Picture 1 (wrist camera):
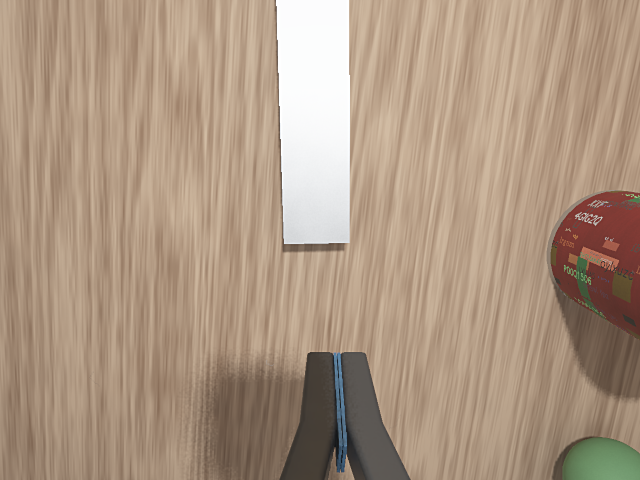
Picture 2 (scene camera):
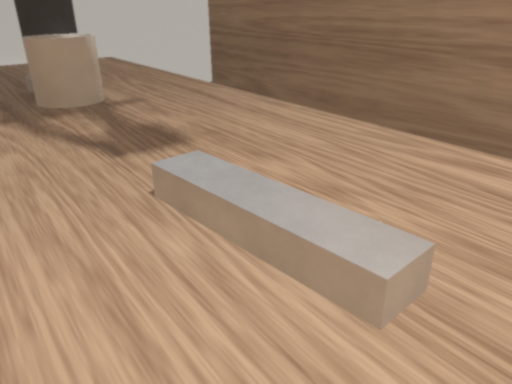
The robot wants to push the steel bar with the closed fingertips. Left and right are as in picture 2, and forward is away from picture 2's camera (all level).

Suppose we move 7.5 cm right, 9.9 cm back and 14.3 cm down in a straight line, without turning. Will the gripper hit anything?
Yes.
